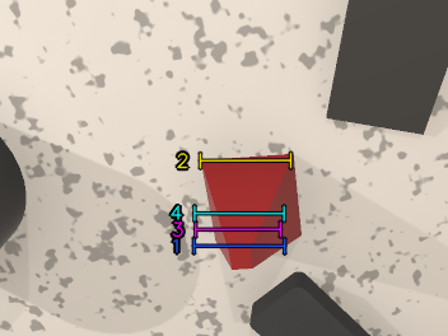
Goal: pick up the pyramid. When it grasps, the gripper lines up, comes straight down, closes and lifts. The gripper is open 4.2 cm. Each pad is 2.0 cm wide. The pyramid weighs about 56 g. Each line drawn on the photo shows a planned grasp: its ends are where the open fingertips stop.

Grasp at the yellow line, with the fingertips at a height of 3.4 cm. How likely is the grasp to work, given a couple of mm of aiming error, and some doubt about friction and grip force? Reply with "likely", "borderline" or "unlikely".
unlikely
